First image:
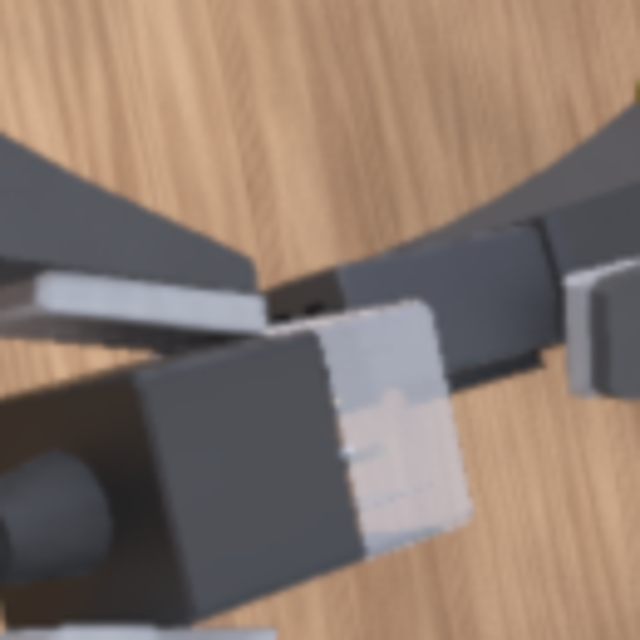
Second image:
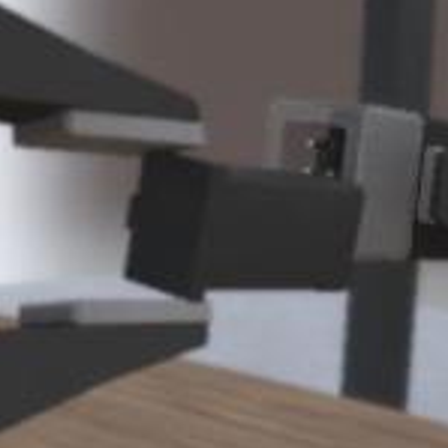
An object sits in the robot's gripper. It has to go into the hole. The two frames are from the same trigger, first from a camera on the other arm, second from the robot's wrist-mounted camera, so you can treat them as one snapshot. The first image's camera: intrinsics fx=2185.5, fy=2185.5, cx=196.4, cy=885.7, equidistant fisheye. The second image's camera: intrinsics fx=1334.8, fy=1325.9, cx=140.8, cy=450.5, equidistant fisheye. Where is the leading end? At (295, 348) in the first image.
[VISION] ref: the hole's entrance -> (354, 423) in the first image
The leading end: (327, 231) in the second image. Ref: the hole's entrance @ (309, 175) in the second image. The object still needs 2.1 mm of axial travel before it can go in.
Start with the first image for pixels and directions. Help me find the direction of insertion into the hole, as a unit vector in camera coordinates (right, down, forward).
[-0.69, 0.34, -0.63]
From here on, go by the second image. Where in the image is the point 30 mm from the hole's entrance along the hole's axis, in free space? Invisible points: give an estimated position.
(92, 155)
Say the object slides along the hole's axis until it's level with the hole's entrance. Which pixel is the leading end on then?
(340, 232)
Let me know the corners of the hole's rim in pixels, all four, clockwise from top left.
(283, 120), (346, 125), (335, 233), (272, 223)
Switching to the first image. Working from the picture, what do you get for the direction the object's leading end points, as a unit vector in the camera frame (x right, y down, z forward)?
[-0.69, 0.34, -0.63]
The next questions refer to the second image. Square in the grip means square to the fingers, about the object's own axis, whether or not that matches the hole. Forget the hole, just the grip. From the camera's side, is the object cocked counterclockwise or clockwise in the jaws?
clockwise
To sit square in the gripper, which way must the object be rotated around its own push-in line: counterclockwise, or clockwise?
It must be rotated counterclockwise, by 17 degrees.
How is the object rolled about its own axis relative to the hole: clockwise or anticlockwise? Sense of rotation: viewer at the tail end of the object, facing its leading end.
Clockwise
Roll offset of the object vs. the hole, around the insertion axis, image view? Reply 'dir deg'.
cw 6
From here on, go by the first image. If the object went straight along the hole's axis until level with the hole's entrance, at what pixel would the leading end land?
(272, 354)
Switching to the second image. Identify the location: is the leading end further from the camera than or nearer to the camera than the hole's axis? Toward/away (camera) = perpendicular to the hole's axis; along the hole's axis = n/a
Nearer
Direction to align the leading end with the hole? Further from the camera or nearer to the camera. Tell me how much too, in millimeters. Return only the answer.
5 mm further
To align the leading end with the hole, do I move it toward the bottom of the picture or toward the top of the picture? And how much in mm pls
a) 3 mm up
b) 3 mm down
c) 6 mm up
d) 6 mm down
c
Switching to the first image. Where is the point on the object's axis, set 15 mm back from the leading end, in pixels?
(441, 311)
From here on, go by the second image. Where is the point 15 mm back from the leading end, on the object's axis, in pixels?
(225, 226)
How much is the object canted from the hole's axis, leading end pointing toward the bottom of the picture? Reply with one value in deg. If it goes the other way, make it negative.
0
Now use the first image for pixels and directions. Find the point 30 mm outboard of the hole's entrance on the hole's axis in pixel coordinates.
(625, 344)
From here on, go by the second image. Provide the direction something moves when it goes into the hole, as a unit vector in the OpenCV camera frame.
[0.74, -0.08, 0.67]
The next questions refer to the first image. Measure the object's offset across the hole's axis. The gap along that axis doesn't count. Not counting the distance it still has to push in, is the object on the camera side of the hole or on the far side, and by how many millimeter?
On the far side, 5 mm.
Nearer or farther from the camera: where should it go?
nearer
